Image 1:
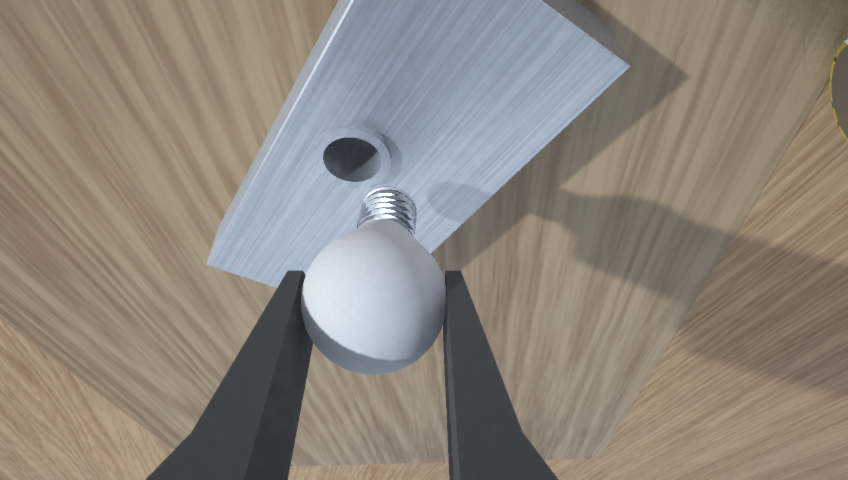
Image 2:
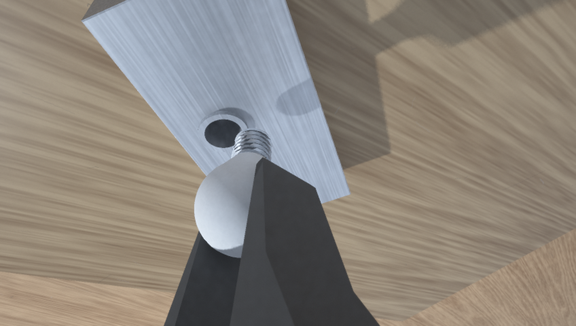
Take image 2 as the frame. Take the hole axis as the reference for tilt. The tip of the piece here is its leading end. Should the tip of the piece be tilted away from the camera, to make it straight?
No

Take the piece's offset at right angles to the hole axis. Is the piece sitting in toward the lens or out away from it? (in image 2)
in

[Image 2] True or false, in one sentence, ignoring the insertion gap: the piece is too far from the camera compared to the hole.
False, it is not too far from the camera.

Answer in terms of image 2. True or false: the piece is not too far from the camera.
True

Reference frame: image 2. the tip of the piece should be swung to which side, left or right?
left

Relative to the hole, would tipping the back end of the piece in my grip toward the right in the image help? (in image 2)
Yes

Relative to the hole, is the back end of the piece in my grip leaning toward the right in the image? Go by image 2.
No

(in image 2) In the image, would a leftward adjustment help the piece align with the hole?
Yes

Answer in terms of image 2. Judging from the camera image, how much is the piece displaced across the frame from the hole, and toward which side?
9.4 mm toward the right

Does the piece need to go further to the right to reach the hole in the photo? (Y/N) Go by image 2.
N
